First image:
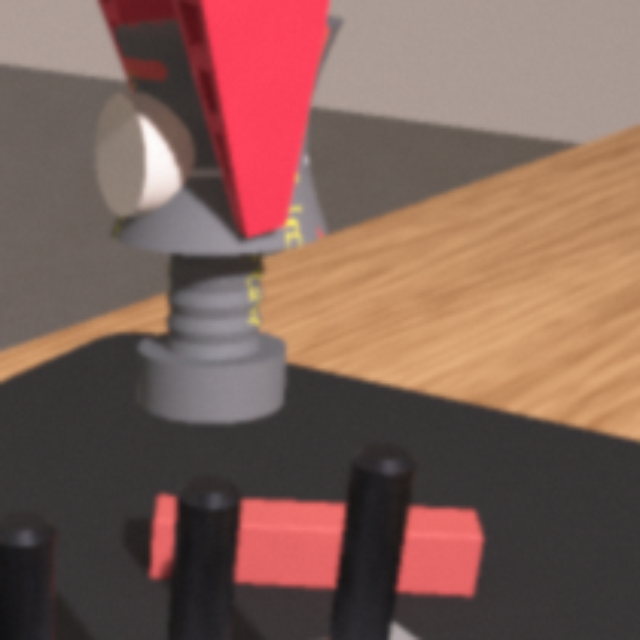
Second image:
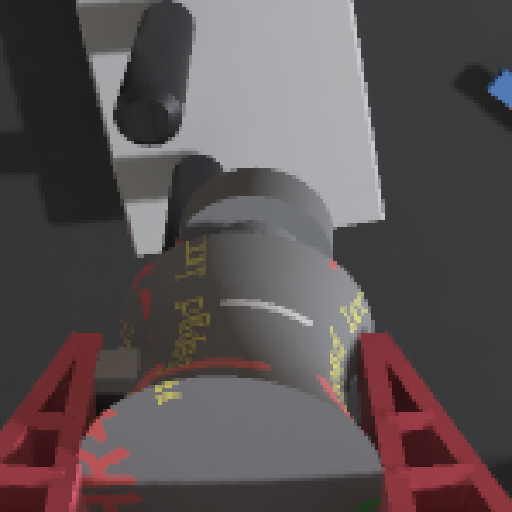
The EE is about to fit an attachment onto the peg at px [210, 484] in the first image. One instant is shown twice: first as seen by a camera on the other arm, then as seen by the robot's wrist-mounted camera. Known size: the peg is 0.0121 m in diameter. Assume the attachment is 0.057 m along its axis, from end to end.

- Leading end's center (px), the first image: (209, 401)
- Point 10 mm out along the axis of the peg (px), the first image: (214, 433)
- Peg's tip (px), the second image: (146, 120)
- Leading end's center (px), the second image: (256, 232)
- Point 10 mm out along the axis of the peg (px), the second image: (141, 145)
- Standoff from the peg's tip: 23.7 mm
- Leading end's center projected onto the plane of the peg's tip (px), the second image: (255, 164)
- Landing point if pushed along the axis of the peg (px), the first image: (200, 532)
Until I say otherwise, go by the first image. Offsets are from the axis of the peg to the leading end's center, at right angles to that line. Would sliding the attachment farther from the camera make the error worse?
No
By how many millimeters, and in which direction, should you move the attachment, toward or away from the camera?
20.5 mm away from the camera
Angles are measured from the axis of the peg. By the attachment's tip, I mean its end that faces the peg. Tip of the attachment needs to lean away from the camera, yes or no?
Yes
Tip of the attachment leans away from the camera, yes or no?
No
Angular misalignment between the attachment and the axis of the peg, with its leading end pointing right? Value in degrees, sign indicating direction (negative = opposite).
1
